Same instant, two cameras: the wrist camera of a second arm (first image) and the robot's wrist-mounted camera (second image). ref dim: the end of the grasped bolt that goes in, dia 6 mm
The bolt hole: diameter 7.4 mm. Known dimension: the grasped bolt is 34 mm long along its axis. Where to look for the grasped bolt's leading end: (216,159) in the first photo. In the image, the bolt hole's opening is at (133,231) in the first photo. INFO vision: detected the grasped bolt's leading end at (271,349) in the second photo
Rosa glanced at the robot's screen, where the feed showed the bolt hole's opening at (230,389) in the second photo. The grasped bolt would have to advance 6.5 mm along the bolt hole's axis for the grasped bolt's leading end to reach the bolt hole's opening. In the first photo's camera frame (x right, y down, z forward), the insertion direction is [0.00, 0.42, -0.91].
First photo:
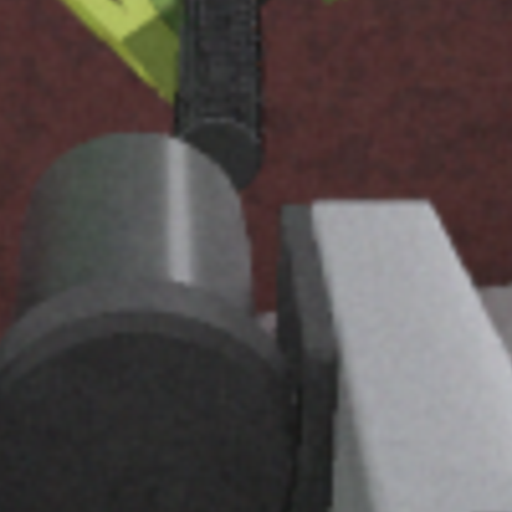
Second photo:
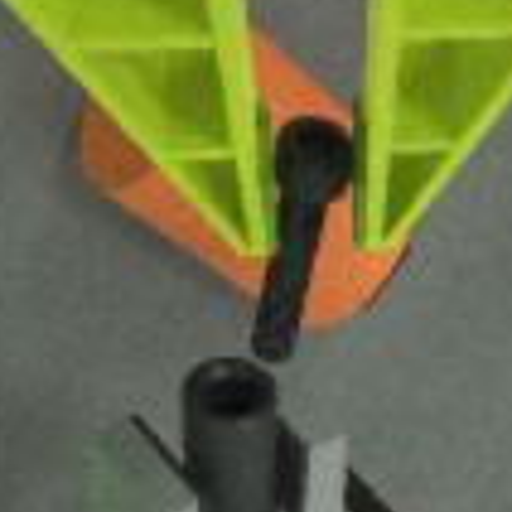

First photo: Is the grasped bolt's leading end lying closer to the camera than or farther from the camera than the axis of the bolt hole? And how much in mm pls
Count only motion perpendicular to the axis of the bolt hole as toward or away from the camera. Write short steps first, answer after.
The first photo: tip at (216,159), bolt hole at (133,231)
The second photo: tip at (271,349), bolt hole at (230,389)
Let g be the gap along the axis, d the offset away from the first photo's camera, and s the offset to the right in the first photo
s ≈ 5.4 mm
In the first photo it looks 4.5 mm out along the axis: 0.44 g - 0.9 d + 0.05 s = 4.5
In the second photo it looks 5.5 mm out along the axis: 0.71 g + 0.61 d + 0.35 s = 5.5
Solving: g = 6.4 mm, d = -1.6 mm
Answer: Closer, 1.6 mm
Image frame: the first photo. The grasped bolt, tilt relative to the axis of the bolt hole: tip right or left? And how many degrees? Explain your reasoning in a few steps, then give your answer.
Tip at (216,159)
20 mm back along its center line: (221,19)
If it were straight, that would be at (204,49)
The difference has a component of 18.6 px right
At about 13.74 px/mm, that's 18.6 / 13.74 = 1.4 mm
Its rear end leans asin(1.4 / 20) = 4° that way, so its tip points left
Answer: Left, 4 degrees
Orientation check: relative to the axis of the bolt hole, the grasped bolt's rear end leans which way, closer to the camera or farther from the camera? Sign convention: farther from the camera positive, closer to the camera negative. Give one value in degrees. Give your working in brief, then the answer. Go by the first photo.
Tip at (216,159)
20 mm back along its center line: (221,19)
If it were straight, that would be at (204,49)
The difference has a component of 29.9 px closer to the camera
At about 12.94 px/mm, that's 29.9 / 12.94 = 2.3 mm
Its rear end leans asin(2.3 / 20) = 7° that way, so its tip points farther from the camera
Answer: -7
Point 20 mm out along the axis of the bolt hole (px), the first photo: (131,108)
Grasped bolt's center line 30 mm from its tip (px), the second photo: (311,170)
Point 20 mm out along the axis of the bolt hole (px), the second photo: (232,274)
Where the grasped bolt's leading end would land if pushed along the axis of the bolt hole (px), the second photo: (269,384)
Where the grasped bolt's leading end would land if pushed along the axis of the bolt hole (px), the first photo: (221,202)
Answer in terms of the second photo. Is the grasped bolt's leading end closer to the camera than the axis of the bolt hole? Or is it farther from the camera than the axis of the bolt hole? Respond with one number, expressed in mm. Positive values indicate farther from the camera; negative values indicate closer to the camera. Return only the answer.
1.4
